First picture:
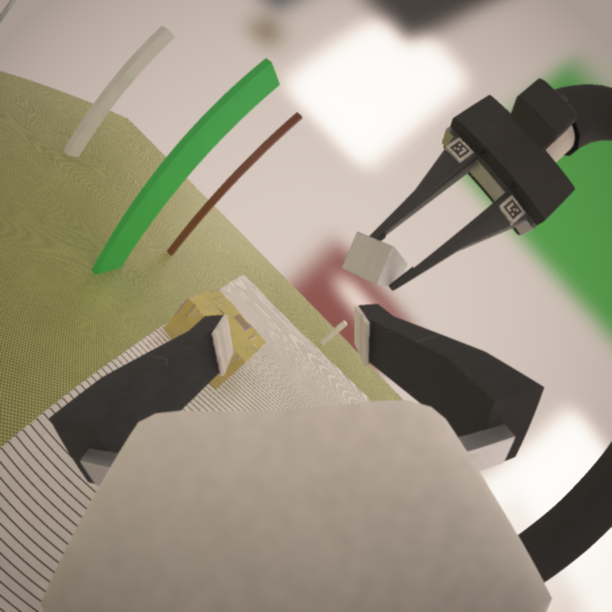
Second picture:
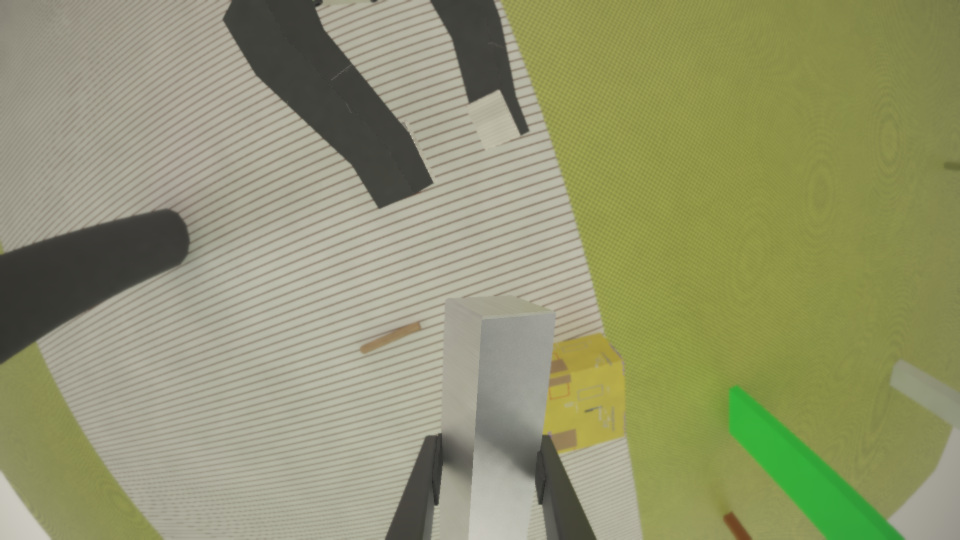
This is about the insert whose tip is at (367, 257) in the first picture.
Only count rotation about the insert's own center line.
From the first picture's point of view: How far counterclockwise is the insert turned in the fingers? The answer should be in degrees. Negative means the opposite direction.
+28
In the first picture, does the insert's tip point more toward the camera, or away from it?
Toward
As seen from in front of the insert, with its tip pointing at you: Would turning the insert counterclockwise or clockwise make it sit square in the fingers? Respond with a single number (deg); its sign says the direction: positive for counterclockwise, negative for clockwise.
-28
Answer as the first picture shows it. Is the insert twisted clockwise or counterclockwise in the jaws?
Counterclockwise
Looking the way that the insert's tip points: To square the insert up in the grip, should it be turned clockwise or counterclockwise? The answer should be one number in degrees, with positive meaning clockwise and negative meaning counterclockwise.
-28
